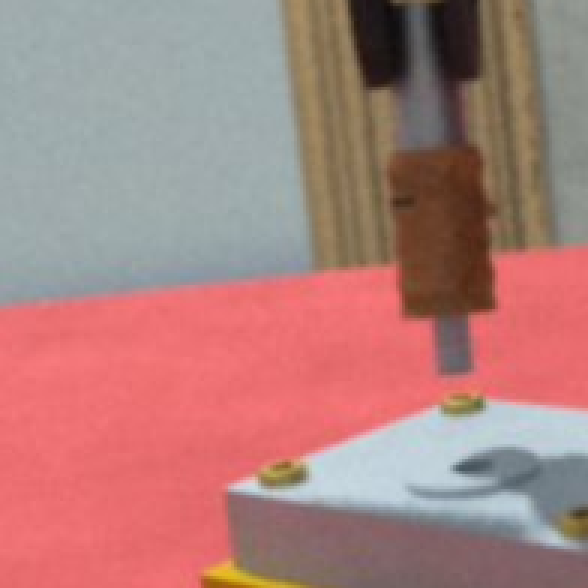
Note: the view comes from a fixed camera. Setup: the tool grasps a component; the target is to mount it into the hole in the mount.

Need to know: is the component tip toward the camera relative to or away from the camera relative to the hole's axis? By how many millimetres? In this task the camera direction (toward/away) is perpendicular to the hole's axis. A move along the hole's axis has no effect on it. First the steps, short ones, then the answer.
Lower end at [455, 374], hole at [472, 466]
Gap along the axis ≈ 11.0 mm
Pushed straight in, it lands at [464, 454]
Its miss has a component of 12.9 px away from the camera
Scale that way ≈ 2.19 px/mm
Offset = 12.9 / 2.19 = 5.9 mm
Answer: Away, 5.9 mm

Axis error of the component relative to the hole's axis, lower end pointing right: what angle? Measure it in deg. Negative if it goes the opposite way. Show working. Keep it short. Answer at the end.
Lower end at [455, 374]
30 mm back along its center line: [433, 146]
If it were straight, that would be at [429, 147]
The difference has a component of 3.6 px right
At about 7.84 px/mm, that's 3.6 / 7.84 = 0.5 mm
Its upper end leans asin(0.5 / 30) = 1° that way, so its lower end points left
Answer: -1

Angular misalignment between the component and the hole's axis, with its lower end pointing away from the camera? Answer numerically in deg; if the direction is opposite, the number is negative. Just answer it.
-9

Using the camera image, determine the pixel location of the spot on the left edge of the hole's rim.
[451, 469]
